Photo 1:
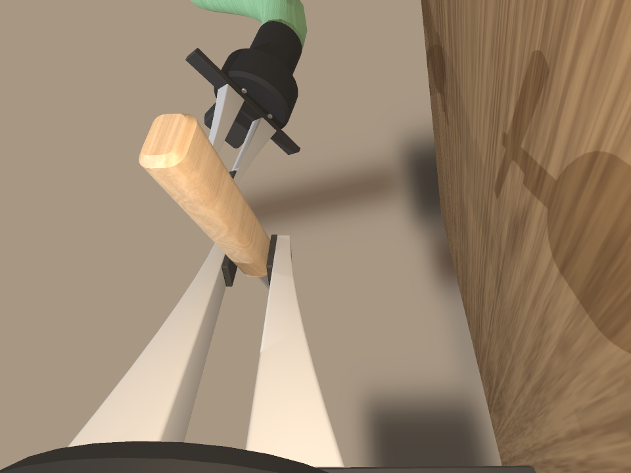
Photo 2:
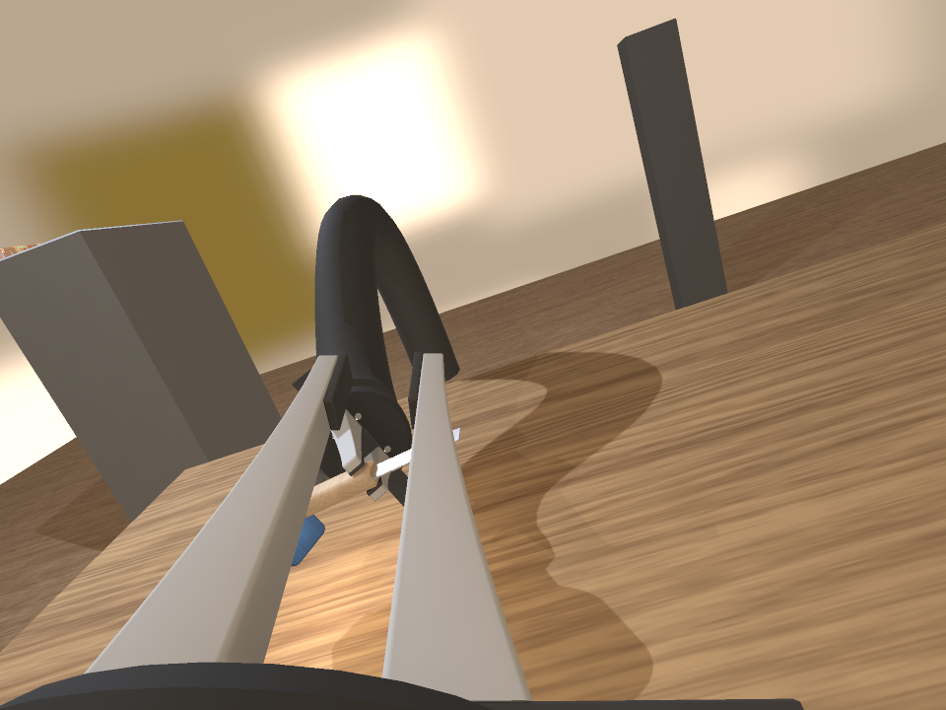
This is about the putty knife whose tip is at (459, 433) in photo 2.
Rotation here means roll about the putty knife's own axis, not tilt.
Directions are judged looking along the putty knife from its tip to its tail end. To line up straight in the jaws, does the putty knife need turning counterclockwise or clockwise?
clockwise
